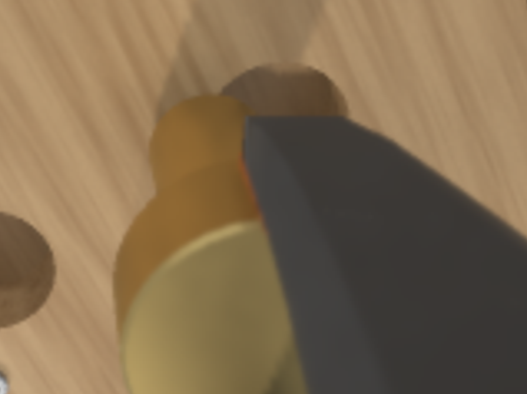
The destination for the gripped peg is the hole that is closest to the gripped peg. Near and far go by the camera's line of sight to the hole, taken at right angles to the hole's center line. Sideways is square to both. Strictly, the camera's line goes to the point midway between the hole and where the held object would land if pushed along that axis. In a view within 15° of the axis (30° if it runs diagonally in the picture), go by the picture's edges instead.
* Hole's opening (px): (275, 131)
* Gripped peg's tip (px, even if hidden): (206, 145)
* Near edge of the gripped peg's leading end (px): (188, 104)
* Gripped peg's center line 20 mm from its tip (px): (229, 222)
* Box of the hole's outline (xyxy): [202, 62, 349, 197]
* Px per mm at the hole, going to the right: 8.5
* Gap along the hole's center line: 0.16 cm
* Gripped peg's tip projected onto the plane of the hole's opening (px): (204, 140)
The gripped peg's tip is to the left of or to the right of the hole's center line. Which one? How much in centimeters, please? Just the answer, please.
Left, 0.82 cm
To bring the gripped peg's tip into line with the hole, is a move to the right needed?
Yes
